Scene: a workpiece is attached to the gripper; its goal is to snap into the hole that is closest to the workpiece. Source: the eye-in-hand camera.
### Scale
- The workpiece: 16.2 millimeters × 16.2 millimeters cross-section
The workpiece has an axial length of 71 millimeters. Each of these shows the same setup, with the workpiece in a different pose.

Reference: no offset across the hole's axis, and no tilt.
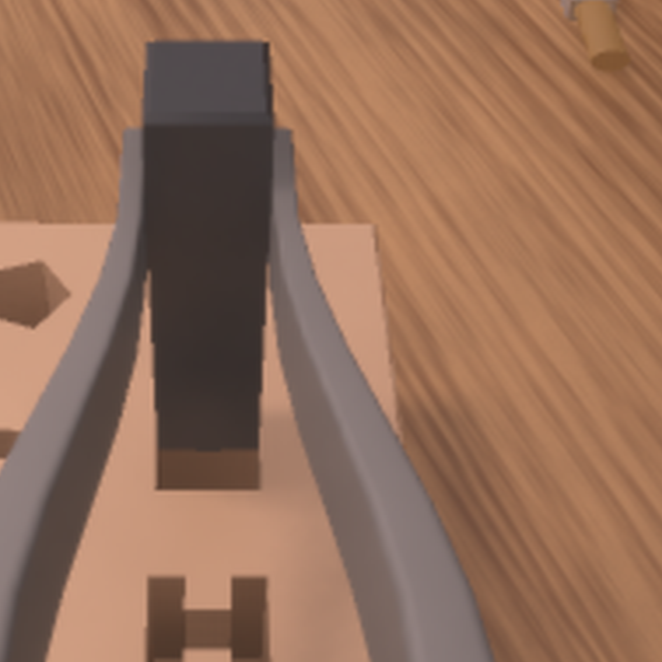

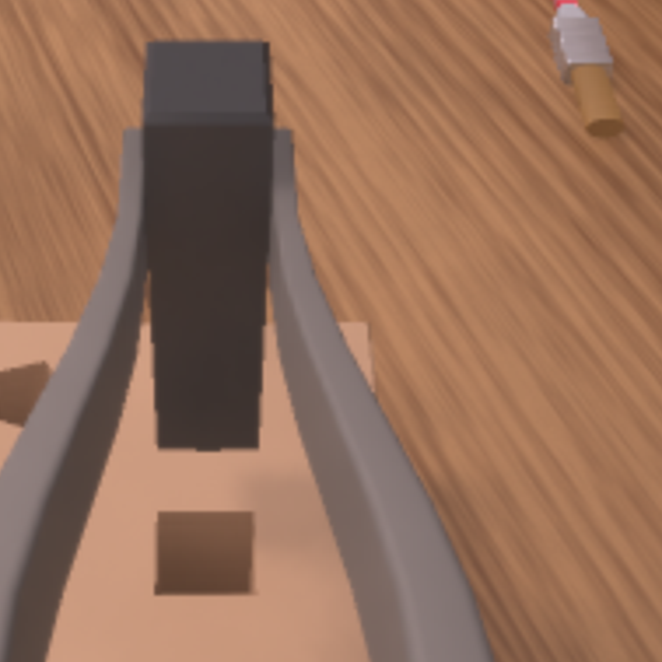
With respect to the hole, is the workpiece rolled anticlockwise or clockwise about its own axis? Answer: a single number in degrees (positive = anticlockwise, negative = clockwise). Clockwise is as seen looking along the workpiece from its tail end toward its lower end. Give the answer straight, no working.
0
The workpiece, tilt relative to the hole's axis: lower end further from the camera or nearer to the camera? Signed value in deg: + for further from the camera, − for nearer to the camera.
0
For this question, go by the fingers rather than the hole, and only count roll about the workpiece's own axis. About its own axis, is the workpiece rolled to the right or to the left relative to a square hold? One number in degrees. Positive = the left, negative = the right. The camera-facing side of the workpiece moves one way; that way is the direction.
0
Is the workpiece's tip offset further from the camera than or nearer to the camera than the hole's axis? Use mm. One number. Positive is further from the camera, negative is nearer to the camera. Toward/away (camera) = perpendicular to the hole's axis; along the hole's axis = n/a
10
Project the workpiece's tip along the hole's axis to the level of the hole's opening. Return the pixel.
(207, 505)

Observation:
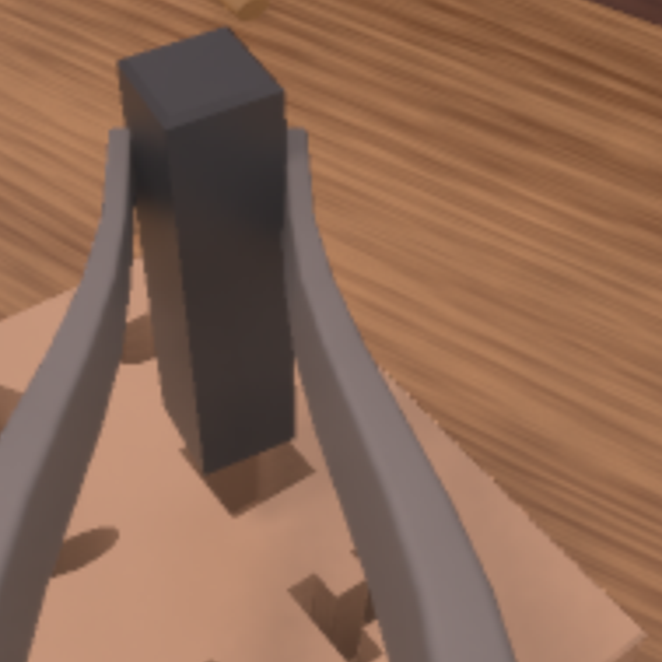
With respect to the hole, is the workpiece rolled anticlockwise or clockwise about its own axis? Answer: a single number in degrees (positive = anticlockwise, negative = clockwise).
-8
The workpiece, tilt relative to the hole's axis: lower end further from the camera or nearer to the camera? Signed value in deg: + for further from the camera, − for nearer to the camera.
-2
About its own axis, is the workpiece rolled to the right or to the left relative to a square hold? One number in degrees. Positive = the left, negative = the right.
-25
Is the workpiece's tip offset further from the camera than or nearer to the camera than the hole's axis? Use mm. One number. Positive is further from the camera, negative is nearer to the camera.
-6
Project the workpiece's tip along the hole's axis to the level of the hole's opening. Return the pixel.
(229, 490)

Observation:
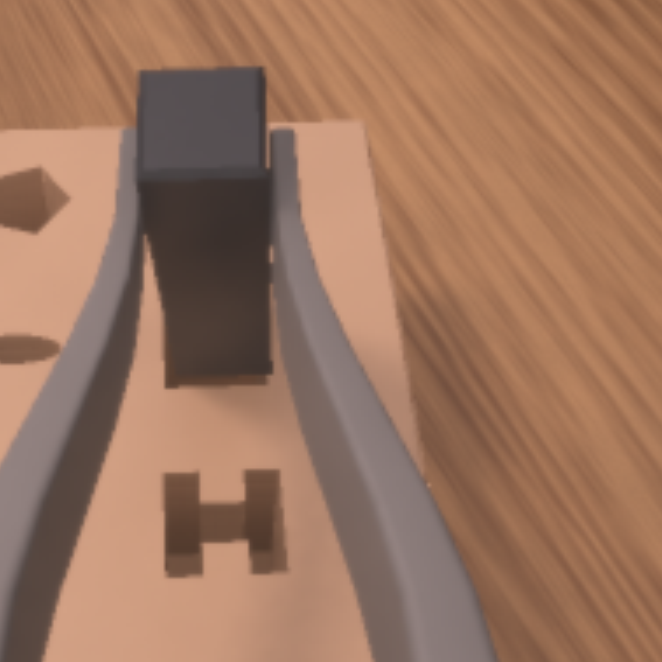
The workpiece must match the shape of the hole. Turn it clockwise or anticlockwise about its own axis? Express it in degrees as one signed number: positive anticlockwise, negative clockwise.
3
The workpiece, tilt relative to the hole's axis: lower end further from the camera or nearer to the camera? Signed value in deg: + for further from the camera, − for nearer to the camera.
13
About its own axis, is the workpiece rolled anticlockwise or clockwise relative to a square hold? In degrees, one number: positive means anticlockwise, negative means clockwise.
0
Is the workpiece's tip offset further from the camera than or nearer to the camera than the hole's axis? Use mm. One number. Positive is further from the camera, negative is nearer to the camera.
0
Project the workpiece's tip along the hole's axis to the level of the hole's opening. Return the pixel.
(223, 344)

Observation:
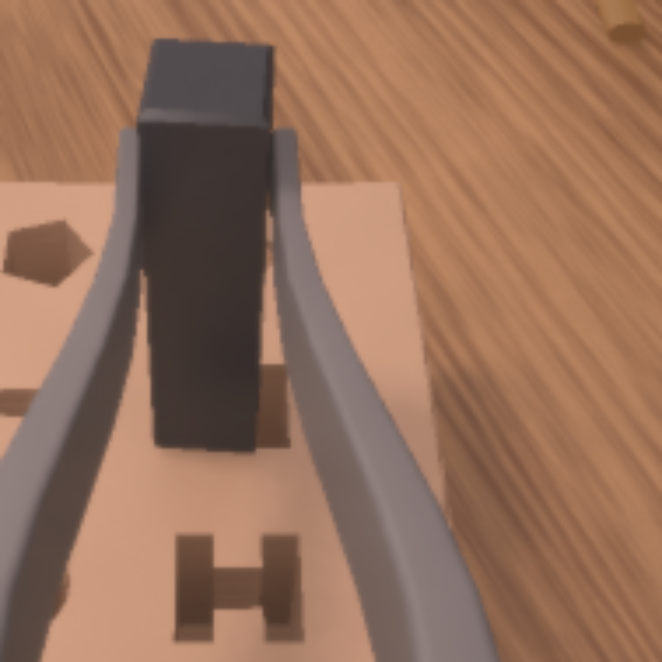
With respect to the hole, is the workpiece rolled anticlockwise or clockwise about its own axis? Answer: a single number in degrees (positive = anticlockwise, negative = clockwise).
-5
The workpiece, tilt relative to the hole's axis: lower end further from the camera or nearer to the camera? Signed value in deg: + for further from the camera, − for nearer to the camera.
0
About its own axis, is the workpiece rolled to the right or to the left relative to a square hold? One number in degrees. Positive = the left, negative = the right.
5
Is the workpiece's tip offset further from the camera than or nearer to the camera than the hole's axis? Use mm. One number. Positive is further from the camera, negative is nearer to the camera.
-3
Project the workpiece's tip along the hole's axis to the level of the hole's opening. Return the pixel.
(208, 418)

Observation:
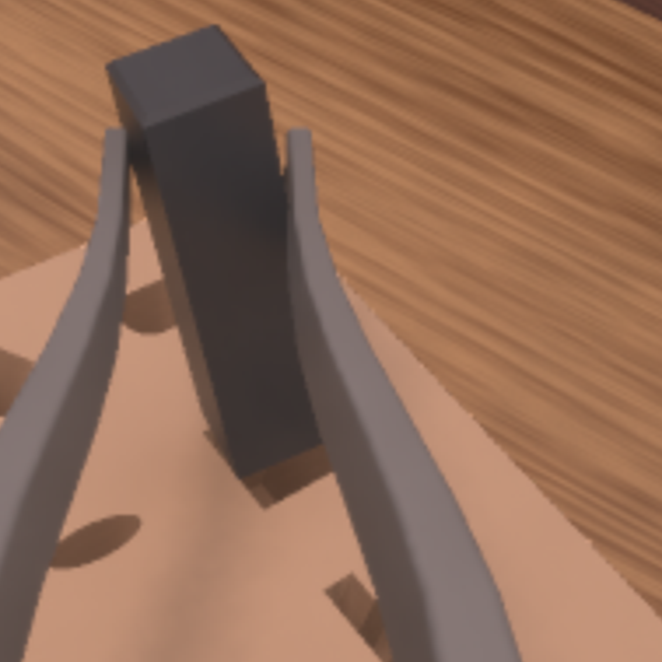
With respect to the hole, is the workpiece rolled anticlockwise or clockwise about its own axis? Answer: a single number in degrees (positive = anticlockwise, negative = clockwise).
-13
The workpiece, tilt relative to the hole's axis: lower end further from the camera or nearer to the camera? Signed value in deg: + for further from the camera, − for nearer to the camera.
-2
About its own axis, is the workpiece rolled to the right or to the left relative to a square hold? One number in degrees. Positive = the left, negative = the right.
-21
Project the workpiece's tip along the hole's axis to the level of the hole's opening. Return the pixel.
(262, 446)

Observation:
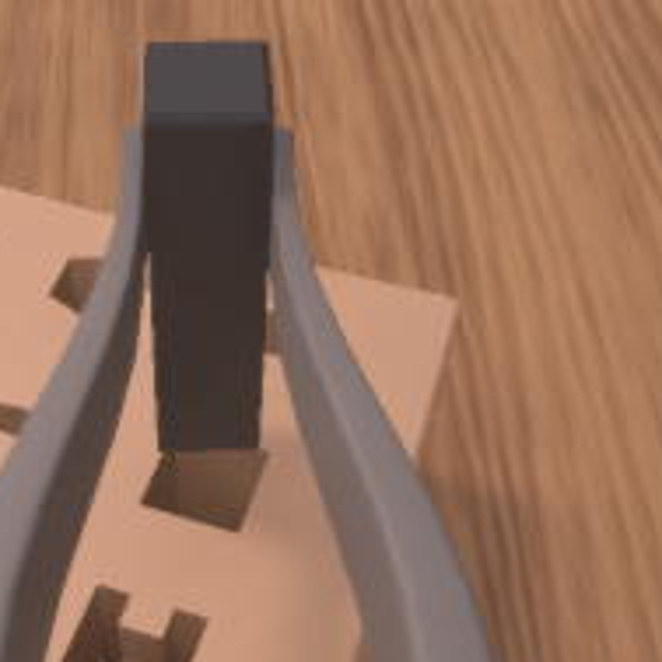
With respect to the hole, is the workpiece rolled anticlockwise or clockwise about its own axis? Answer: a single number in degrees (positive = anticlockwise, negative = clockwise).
20
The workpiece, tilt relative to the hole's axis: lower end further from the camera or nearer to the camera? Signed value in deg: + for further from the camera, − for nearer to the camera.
0
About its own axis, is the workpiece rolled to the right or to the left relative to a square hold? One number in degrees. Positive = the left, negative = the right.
-1
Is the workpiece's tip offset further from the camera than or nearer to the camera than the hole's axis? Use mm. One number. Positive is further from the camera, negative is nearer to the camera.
4
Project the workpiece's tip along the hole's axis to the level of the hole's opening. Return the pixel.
(207, 457)

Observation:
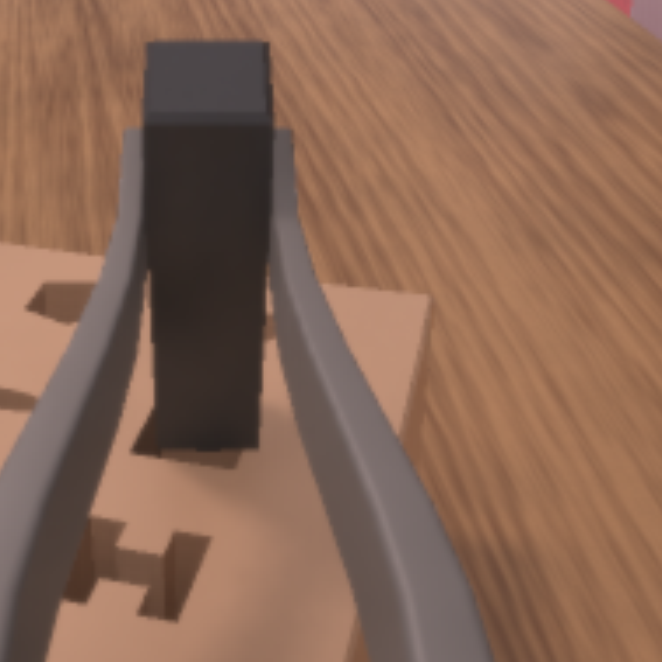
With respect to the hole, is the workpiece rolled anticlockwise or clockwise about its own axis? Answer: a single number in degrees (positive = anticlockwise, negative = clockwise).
15
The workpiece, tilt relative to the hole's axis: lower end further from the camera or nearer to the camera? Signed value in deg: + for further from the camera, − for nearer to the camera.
19
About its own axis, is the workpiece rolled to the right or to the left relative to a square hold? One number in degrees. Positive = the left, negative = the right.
0
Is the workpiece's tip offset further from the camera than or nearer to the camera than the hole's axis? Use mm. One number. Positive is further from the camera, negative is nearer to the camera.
1
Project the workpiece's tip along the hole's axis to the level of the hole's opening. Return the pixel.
(208, 426)
